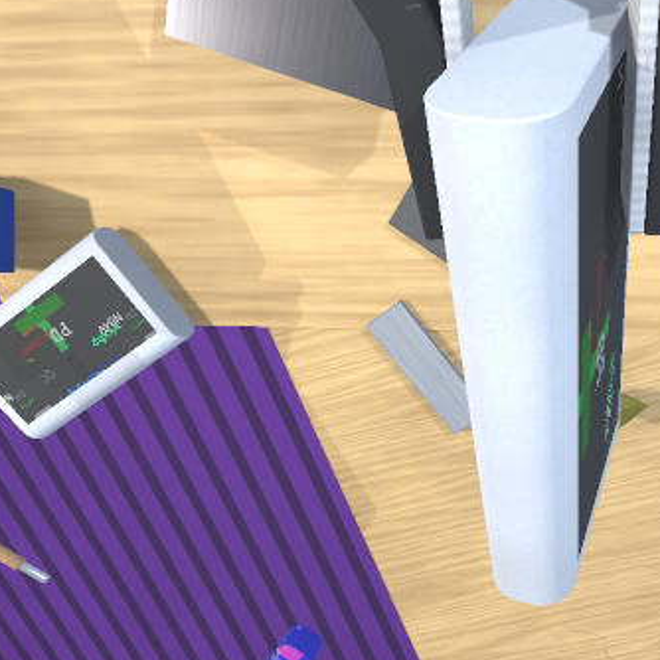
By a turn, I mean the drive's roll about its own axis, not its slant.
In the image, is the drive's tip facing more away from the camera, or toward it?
away
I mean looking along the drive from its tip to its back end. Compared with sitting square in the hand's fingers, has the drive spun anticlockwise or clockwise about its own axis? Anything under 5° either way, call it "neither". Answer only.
anticlockwise
